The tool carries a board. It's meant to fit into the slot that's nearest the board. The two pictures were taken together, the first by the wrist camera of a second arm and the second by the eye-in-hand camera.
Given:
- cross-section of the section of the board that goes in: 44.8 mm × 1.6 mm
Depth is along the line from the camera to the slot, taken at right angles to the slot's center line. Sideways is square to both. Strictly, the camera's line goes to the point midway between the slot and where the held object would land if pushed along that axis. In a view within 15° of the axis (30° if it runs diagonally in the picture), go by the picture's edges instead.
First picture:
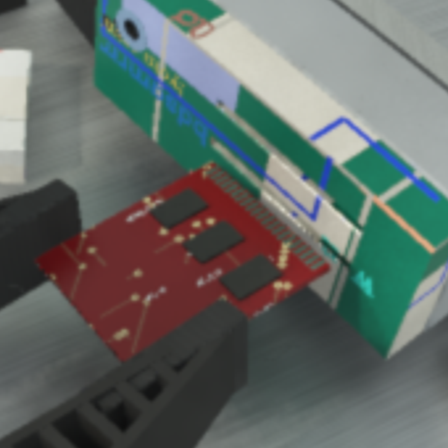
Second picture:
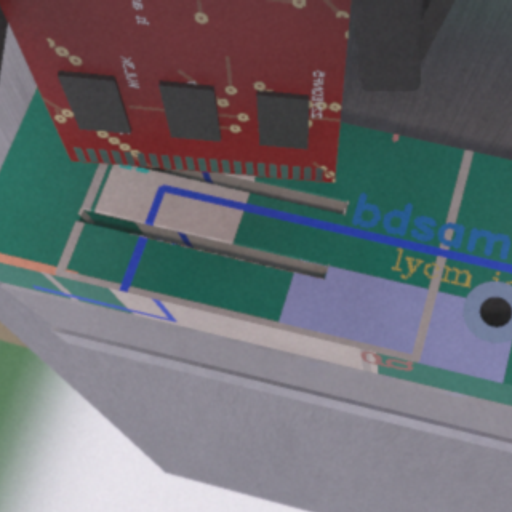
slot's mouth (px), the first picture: (278, 201)
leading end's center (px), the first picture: (269, 212)
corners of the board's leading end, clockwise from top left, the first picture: (213, 161), (330, 264), (330, 269), (214, 166)
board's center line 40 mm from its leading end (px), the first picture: (120, 297)
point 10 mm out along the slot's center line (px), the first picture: (247, 222)
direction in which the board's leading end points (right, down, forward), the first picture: [0.85, -0.48, 0.20]
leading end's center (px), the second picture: (206, 169)
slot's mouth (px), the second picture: (224, 179)
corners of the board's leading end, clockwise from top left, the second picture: (74, 154), (332, 175), (332, 183), (73, 161)
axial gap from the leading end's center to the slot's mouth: 4.7 mm
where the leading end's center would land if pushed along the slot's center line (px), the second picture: (213, 183)
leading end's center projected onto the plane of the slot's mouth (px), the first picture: (284, 203)
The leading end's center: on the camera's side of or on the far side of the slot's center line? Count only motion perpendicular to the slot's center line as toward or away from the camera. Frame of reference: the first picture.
camera's side
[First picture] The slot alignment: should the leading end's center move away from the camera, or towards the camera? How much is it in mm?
away, 1.8 mm
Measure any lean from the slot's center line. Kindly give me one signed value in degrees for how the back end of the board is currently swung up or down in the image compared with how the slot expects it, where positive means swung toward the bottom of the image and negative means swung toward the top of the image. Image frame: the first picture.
-3°
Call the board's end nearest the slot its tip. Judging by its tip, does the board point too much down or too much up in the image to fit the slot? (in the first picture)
down
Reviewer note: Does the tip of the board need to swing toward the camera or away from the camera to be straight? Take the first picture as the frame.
The tip needs to swing 8° away from the camera.
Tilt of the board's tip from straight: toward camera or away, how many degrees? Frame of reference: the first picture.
Toward, 8°
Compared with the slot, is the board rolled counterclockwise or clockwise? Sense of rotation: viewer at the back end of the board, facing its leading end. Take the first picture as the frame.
counterclockwise
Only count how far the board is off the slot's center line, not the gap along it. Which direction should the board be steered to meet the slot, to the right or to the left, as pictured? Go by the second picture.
It should be steered to the right.
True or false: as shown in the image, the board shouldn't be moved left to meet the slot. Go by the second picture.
True
